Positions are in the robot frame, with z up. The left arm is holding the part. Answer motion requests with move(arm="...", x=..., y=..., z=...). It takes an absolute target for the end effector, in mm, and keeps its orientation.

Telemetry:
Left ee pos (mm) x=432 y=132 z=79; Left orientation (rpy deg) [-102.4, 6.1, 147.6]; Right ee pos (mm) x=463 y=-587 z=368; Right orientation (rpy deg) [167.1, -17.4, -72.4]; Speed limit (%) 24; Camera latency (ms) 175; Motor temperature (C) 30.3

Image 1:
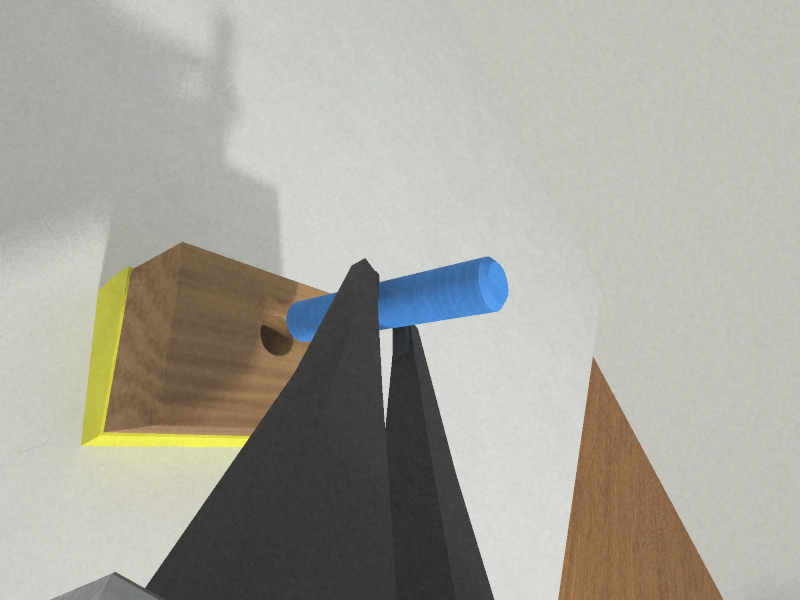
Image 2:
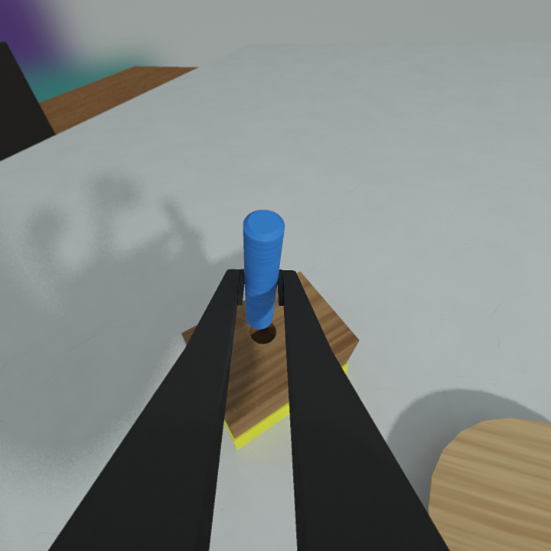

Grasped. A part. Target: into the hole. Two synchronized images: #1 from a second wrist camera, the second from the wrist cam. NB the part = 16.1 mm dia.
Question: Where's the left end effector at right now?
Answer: x=432 y=132 z=79
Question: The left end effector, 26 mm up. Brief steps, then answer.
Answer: Now at x=432 y=132 z=79
Move by x=0 y=0 z=26
x: 432 + 0 = 432
y: 132 + 0 = 132
z: 79 + 26 = 105
=> move(arm="left", x=432, y=132, z=105)
